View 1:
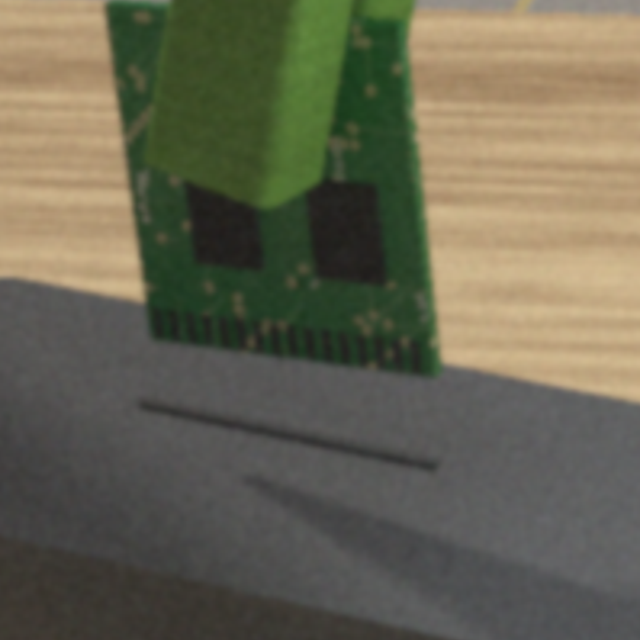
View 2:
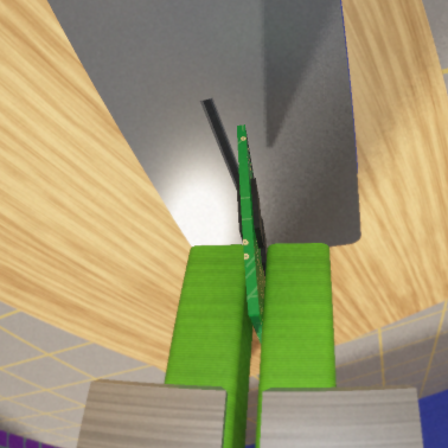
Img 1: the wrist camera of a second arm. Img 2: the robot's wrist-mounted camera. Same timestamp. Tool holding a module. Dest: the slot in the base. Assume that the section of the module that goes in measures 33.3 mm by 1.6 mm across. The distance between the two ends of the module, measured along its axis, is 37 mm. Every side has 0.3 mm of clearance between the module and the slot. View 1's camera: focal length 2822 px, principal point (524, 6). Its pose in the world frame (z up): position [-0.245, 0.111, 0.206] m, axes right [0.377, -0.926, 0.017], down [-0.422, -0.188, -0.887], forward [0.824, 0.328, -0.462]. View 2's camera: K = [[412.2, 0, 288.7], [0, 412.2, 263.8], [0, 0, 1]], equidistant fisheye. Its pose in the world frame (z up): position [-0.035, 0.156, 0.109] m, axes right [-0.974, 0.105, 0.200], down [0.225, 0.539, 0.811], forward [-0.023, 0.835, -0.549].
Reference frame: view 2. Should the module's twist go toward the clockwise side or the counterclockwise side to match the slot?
counterclockwise
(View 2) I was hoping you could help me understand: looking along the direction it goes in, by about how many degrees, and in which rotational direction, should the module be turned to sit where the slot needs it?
8° counterclockwise
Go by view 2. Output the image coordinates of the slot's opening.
(228, 154)
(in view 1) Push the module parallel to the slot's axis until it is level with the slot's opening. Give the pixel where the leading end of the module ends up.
(288, 467)
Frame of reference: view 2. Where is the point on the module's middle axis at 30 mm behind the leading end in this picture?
(260, 305)
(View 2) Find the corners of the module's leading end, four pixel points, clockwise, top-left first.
(236, 124), (245, 123), (260, 214), (254, 215)
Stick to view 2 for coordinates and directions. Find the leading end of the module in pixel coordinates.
(250, 176)
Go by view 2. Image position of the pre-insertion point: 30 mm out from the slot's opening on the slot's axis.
(220, 254)
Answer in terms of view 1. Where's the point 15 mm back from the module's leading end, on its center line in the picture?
(276, 220)
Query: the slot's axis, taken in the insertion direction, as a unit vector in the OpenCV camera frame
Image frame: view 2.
[-0.04, -0.84, 0.54]
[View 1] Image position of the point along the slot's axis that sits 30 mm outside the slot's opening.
(297, 168)
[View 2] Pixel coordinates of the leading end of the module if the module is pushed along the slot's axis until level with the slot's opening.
(251, 140)
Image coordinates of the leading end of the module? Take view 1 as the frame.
(293, 357)
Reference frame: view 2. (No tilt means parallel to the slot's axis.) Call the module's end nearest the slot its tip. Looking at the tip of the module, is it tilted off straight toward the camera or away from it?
Toward
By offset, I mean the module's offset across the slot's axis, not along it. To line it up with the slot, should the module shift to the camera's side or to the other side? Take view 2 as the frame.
the other side
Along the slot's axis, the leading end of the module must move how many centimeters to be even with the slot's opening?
1.25 cm
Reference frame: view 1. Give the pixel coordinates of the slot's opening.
(285, 433)
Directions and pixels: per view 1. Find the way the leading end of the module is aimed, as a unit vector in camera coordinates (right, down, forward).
[0.09, 0.95, 0.31]
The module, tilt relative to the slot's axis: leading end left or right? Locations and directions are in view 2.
left
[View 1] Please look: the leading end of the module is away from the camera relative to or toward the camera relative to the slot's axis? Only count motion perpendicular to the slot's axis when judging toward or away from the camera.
toward
